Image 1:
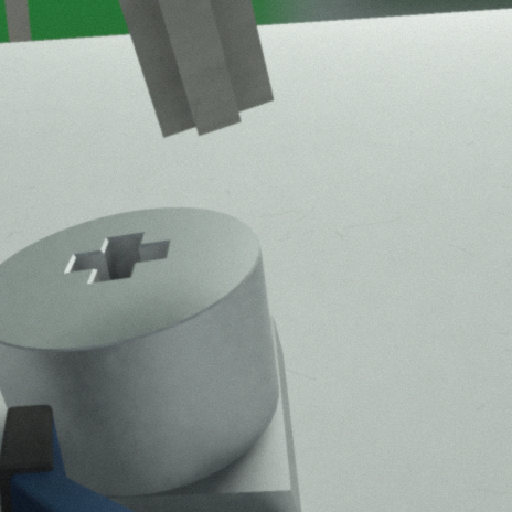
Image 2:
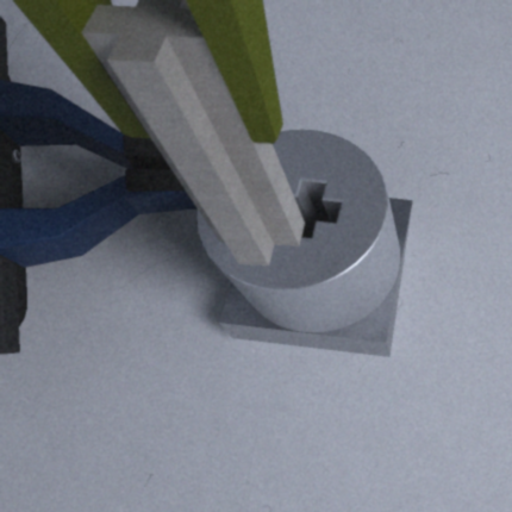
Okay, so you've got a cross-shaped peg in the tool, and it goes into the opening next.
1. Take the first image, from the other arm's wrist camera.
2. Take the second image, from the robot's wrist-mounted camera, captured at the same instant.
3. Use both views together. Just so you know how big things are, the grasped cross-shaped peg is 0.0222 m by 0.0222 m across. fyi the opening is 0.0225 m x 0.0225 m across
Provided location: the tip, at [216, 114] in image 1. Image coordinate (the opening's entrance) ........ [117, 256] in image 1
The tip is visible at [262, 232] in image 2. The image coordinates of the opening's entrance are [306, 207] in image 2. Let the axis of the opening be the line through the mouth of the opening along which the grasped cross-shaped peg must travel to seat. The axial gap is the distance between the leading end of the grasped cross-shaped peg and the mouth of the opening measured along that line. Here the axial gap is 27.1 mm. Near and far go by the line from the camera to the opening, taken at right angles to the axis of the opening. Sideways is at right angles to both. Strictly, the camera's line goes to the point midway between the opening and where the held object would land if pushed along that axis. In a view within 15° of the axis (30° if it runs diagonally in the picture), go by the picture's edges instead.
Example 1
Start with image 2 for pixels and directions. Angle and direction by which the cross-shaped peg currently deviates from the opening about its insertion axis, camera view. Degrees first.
4° counterclockwise
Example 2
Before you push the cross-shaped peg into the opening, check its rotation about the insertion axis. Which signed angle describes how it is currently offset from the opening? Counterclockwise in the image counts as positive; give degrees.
+4°
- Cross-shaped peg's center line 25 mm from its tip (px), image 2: [227, 165]
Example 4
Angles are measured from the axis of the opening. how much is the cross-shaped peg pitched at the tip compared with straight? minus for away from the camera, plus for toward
+6°
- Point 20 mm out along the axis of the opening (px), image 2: [288, 170]
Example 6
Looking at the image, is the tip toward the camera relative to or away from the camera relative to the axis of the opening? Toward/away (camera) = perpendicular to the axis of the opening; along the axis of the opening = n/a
Toward
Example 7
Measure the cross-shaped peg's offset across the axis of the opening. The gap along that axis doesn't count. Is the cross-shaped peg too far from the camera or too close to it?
Too close to the camera, by 22.0 mm.
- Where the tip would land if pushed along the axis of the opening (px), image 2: [292, 277]
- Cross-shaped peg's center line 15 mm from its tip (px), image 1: [195, 38]
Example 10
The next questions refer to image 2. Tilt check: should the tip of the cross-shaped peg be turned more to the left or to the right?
right
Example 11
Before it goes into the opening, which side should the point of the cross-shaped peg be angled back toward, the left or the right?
It should be angled back toward the right.
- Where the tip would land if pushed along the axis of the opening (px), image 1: [234, 236]
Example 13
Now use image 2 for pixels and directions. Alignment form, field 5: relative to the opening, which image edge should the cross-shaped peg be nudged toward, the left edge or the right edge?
Right edge
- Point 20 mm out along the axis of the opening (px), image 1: [96, 173]
